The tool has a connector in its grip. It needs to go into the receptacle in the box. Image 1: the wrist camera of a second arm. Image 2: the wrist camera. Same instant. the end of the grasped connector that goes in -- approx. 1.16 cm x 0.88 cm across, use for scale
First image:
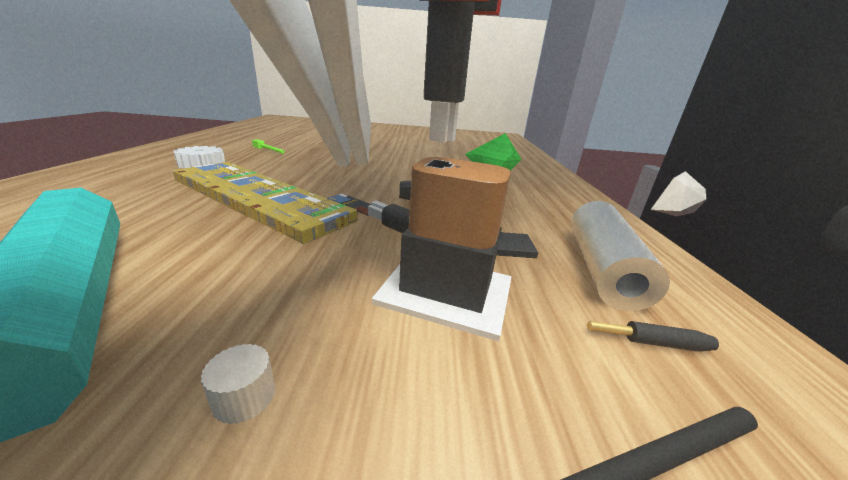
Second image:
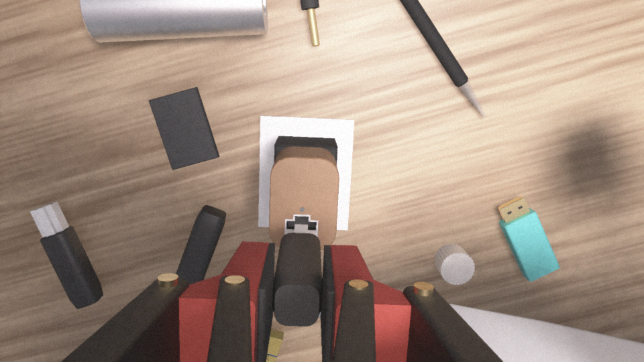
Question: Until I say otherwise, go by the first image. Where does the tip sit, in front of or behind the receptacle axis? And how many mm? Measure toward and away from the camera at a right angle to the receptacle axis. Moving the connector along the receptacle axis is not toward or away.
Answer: 0.0 mm
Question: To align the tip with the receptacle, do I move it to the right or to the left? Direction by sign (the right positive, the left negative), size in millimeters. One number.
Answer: -0.1
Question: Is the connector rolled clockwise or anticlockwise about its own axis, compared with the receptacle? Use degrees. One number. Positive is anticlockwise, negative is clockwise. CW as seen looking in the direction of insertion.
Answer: 0.0
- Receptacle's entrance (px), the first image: (438, 163)
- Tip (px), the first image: (440, 139)
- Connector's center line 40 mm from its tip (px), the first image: (450, 25)
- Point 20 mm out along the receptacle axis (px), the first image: (442, 114)
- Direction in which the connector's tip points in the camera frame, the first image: [-0.06, 0.89, 0.45]
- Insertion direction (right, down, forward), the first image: [-0.07, 0.89, 0.45]
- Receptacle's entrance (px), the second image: (301, 229)
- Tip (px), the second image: (300, 237)
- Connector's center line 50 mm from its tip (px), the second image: (297, 294)
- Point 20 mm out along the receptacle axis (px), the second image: (300, 246)
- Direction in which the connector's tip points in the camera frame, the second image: [-0.02, -0.23, 0.97]
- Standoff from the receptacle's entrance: 10.0 mm
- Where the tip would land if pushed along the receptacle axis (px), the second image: (301, 229)
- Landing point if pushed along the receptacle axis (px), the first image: (438, 163)
